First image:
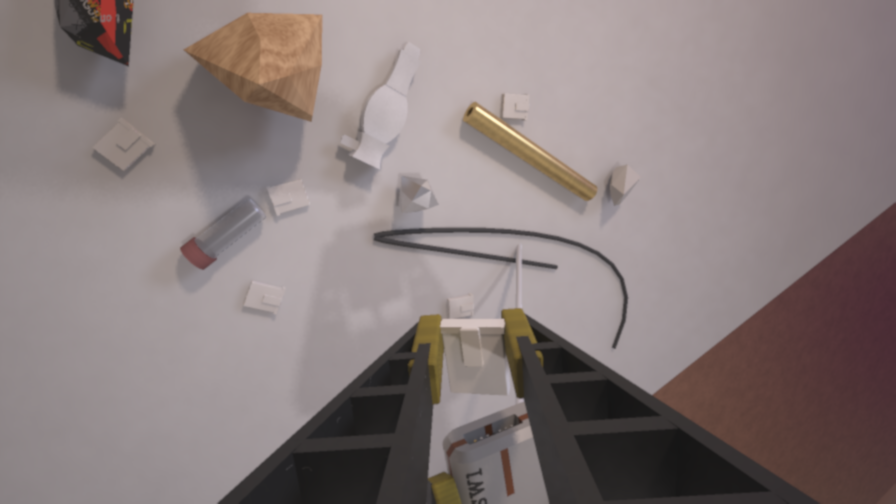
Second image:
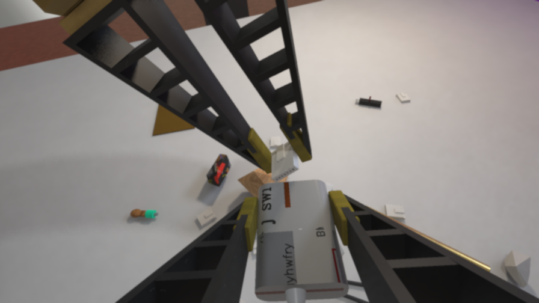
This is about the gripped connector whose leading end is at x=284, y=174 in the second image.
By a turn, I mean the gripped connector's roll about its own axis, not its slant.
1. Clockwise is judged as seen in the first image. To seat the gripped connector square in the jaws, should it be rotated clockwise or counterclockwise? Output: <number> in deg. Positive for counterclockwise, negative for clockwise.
15
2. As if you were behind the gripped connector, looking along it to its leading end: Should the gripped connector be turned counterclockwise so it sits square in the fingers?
yes
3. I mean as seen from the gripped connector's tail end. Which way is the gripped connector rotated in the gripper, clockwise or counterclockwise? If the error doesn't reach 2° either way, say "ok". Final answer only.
clockwise
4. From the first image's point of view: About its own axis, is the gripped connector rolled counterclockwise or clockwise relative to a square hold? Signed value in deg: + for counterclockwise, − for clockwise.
-15
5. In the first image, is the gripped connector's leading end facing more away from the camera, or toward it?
away
